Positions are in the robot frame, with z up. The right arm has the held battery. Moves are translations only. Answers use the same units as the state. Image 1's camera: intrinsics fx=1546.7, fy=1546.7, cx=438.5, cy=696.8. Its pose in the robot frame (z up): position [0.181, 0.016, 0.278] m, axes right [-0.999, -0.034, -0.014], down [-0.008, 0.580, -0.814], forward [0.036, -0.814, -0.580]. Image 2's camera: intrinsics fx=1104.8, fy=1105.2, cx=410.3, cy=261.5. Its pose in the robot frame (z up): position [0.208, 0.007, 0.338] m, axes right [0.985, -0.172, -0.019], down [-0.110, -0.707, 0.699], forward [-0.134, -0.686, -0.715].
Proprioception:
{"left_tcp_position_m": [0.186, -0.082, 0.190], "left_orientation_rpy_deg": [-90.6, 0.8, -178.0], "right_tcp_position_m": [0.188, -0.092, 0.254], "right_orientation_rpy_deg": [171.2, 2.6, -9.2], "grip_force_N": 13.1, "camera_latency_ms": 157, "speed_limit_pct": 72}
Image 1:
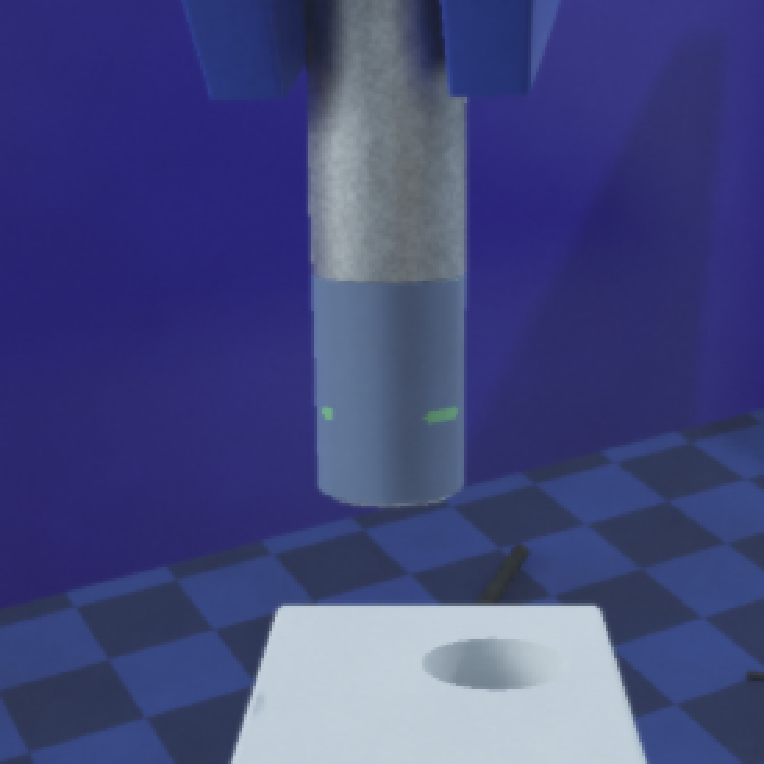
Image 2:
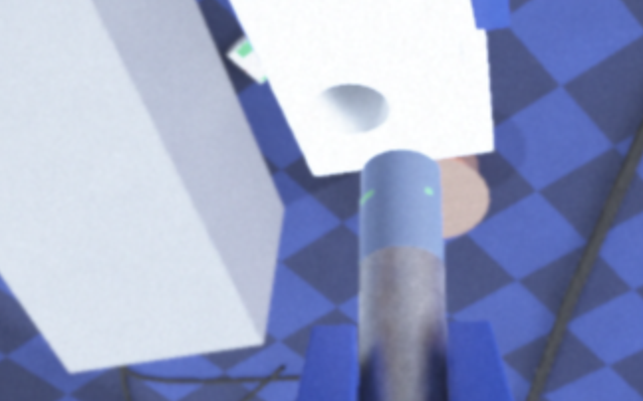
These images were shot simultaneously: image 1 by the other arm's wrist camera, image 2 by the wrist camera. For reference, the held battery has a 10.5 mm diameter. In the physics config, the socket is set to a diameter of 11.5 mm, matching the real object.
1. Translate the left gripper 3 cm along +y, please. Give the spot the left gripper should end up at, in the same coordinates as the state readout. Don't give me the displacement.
[0.186, -0.052, 0.190]
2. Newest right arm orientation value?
[171.2, 2.6, -9.2]
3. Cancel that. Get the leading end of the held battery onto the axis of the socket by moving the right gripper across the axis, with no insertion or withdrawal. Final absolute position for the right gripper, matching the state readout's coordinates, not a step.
[0.180, -0.096, 0.253]
